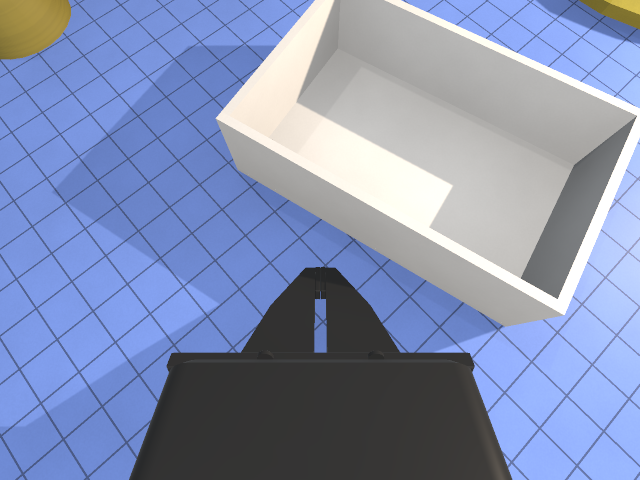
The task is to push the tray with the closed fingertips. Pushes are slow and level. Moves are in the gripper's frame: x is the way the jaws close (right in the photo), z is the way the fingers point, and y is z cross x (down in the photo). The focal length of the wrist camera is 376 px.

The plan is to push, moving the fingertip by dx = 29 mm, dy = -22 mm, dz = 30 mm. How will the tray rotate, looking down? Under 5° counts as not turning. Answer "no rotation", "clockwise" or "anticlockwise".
no rotation

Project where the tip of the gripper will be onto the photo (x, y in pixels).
[382, 193]

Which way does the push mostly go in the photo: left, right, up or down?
up
